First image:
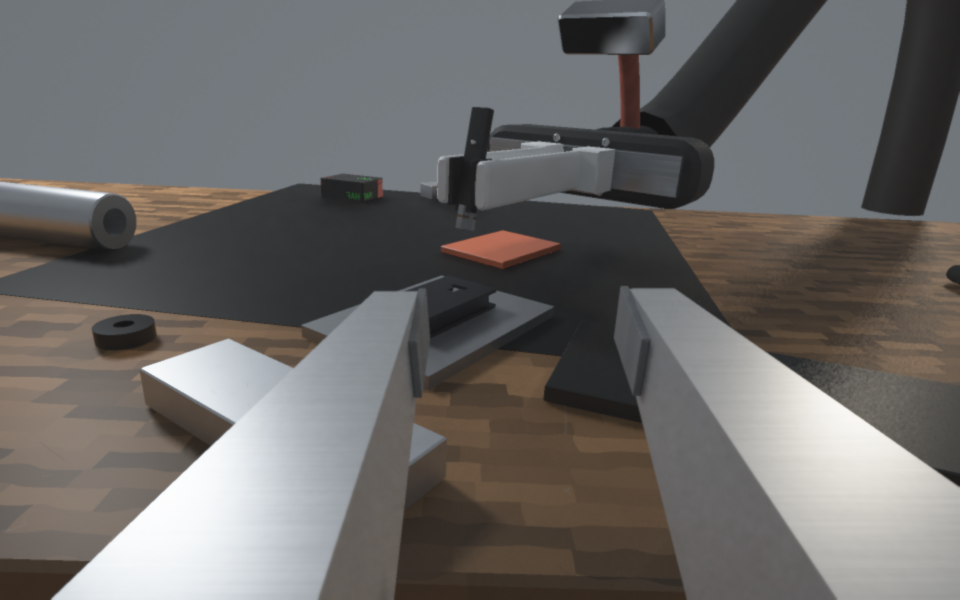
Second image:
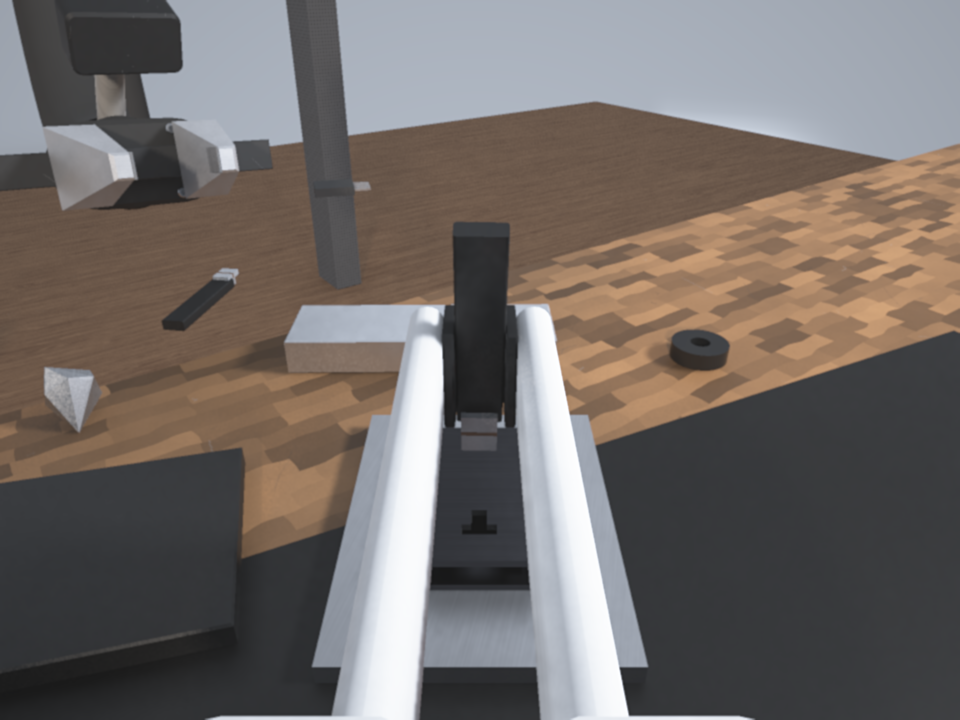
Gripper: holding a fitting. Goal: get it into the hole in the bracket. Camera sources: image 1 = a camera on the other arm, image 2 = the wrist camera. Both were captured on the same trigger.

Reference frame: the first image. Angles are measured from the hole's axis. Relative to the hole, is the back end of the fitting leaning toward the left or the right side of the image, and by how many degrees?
Toward the right side, 8 degrees
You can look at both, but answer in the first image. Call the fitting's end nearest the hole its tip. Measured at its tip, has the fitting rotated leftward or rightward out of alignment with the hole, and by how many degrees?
Leftward, 8°
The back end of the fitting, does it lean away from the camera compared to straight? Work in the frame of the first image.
Yes
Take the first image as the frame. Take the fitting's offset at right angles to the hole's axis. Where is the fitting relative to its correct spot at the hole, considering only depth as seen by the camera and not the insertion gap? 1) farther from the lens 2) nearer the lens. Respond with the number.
1
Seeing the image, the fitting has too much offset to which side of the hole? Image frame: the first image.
The right
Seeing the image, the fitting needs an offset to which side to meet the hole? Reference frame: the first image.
The left
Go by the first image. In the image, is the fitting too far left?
No
